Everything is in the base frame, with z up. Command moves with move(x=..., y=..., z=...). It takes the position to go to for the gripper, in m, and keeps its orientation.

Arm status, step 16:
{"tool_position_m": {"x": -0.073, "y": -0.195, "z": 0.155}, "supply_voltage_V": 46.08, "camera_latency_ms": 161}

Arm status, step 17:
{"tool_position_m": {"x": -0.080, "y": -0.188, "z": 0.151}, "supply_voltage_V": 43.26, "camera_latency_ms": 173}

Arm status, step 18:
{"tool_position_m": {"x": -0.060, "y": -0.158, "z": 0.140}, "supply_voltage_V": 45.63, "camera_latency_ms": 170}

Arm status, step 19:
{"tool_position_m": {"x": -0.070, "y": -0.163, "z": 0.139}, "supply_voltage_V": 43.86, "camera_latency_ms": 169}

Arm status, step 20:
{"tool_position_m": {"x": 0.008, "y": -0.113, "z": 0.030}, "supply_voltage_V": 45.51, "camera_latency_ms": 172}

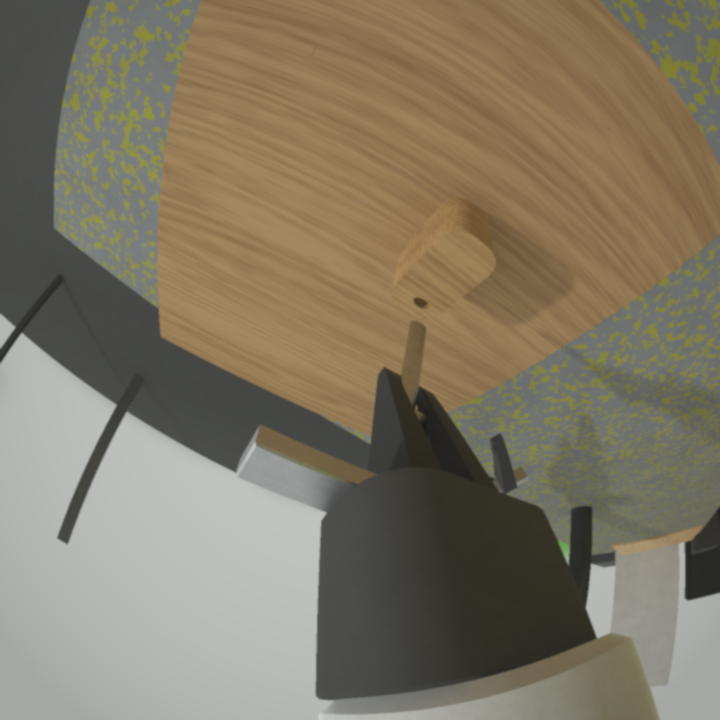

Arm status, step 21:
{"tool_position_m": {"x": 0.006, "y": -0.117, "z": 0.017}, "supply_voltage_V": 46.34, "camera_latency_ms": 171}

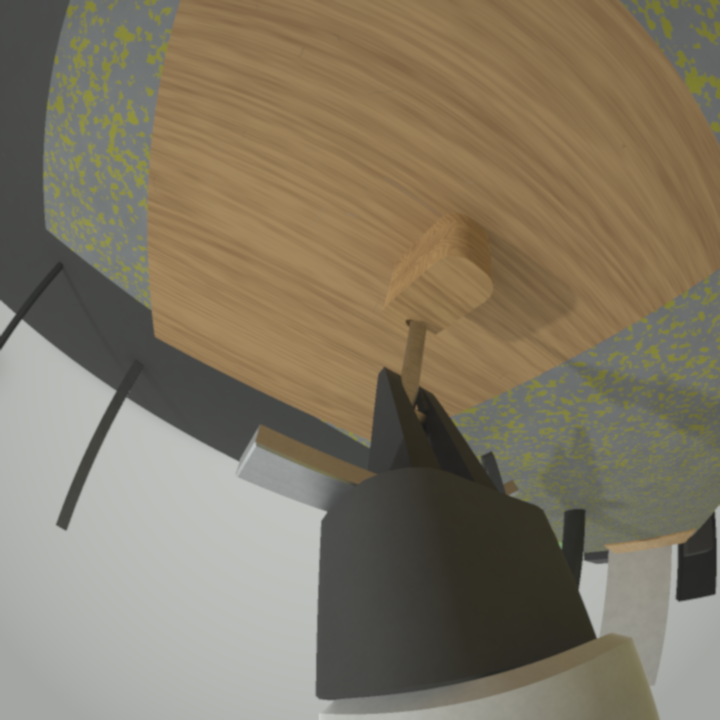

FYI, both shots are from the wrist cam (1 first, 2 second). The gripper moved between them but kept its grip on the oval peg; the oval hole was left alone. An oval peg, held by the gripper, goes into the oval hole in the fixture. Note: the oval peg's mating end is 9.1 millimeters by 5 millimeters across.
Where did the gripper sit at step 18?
{"x": -0.060, "y": -0.158, "z": 0.140}

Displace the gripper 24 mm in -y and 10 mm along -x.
move(x=-0.004, y=-0.141, z=0.017)
